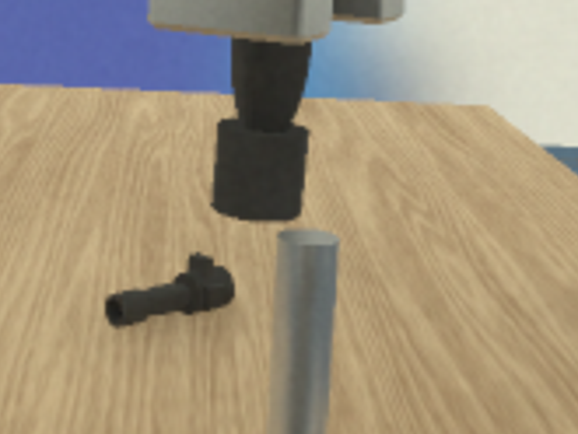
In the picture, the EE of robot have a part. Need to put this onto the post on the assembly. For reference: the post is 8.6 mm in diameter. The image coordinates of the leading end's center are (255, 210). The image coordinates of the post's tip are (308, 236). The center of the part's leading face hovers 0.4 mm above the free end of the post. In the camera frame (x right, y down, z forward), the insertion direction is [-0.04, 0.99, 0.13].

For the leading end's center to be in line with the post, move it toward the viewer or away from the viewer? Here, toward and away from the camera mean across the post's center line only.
Toward
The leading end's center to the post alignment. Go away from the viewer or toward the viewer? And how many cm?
1.10 cm toward
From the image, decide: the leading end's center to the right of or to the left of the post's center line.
Left
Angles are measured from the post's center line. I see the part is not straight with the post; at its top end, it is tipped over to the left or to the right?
It is tipped to the right.
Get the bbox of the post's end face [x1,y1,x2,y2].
[277, 228, 339, 245]
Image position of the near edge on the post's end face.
(308, 245)
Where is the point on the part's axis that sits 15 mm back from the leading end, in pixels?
(265, 110)
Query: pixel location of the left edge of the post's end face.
(277, 234)
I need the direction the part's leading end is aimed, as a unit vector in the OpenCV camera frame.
[-0.08, 0.99, 0.14]
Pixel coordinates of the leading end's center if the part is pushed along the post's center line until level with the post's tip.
(255, 213)
